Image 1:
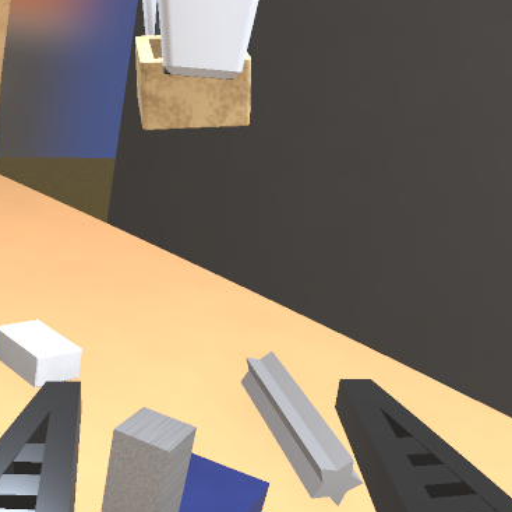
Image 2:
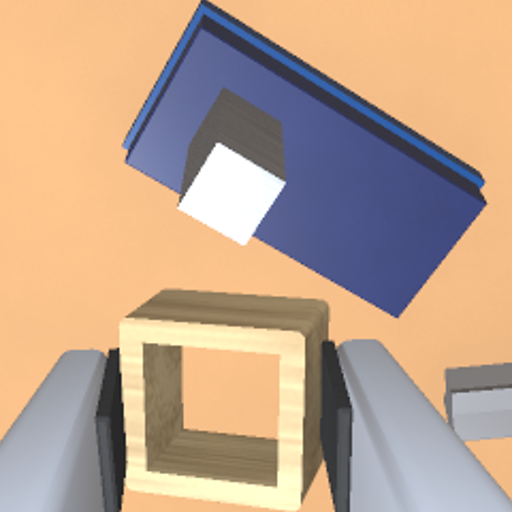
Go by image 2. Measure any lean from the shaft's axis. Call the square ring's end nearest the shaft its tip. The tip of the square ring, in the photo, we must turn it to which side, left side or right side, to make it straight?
left
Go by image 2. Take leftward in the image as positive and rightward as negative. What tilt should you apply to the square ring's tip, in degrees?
15°
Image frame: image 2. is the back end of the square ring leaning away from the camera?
no
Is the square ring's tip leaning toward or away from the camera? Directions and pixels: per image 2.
It's leaning away from the camera.
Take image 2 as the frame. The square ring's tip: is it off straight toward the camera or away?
Away, by 10°.
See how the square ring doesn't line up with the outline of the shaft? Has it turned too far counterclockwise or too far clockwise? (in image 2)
counterclockwise
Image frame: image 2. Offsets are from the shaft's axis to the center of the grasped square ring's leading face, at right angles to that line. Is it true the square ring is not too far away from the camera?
Yes
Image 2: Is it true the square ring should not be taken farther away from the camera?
No
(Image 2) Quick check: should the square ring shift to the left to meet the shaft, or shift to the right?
It should shift to the left.
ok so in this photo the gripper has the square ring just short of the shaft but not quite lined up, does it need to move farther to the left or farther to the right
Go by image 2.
farther to the left
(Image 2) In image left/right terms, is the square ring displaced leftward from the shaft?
No
